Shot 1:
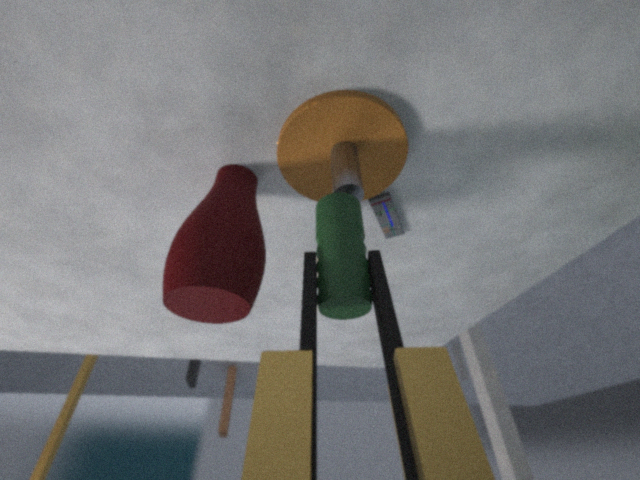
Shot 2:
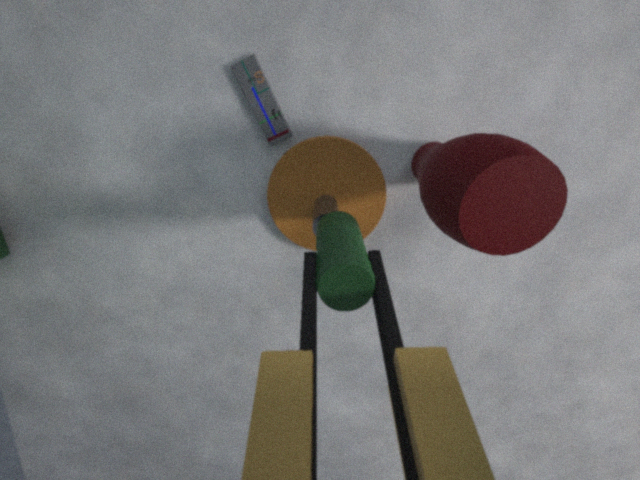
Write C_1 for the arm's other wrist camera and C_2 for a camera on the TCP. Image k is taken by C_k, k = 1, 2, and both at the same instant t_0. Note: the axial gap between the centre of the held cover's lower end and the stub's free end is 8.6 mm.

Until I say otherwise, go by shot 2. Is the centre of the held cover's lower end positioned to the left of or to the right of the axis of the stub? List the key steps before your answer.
Leading end at (337, 231), stub at (326, 227)
Gap along the axis ≈ 8.6 mm
Pushed straight on, it lands at (337, 225)
Its miss has a component of 10.4 px right
Scale that way ≈ 1.68 px/mm
Offset = 10.4 / 1.68 = 6.2 mm
Answer: right
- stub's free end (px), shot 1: (348, 195)
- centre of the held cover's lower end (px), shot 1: (338, 208)
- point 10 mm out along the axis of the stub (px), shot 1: (349, 208)
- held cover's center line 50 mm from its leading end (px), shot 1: (344, 291)
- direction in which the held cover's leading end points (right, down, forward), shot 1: [-0.02, -0.78, 0.63]
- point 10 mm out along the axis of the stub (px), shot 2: (327, 234)
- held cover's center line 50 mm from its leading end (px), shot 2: (344, 277)
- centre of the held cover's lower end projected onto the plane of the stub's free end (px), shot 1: (337, 197)
